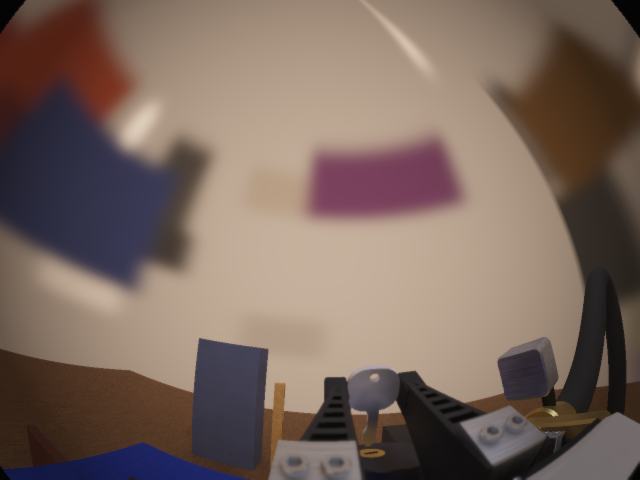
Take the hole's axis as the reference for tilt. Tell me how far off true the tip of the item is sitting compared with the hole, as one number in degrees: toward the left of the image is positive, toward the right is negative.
2°
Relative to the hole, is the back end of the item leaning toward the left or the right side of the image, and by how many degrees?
Toward the right side, 2 degrees
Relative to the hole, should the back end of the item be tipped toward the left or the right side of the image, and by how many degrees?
Toward the left side, 2 degrees
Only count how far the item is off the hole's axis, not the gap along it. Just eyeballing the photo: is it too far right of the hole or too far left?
It's too far left.
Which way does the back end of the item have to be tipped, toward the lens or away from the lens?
Away from the lens
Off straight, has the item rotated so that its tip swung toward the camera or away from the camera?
Away from the camera
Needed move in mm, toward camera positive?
5.7 mm
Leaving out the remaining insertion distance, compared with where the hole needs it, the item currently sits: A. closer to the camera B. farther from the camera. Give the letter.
B
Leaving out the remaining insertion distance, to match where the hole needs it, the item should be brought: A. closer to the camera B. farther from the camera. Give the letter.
A
